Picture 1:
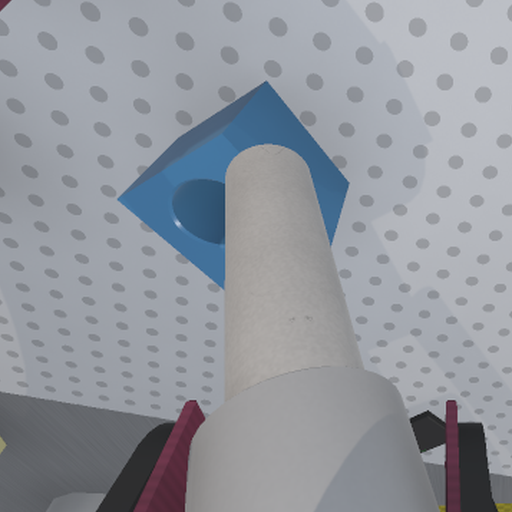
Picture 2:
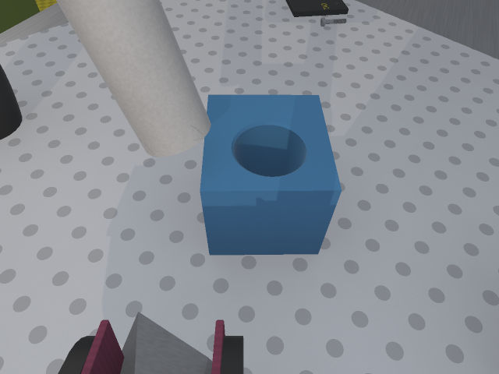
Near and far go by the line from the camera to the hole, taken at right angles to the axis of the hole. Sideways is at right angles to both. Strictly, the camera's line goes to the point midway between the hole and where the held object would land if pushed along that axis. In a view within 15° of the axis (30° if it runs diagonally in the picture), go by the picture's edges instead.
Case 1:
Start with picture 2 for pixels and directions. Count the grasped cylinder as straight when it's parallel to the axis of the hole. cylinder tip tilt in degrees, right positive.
16.5
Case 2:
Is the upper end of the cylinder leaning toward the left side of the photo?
Yes
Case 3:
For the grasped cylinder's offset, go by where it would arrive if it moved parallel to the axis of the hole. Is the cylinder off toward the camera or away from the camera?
toward the camera
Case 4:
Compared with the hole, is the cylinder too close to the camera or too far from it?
Too close
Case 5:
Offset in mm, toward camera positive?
2 mm
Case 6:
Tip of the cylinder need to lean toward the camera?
No
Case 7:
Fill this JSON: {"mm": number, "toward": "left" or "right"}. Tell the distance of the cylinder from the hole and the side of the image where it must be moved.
{"mm": 28, "toward": "right"}
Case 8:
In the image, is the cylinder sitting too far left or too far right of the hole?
Left
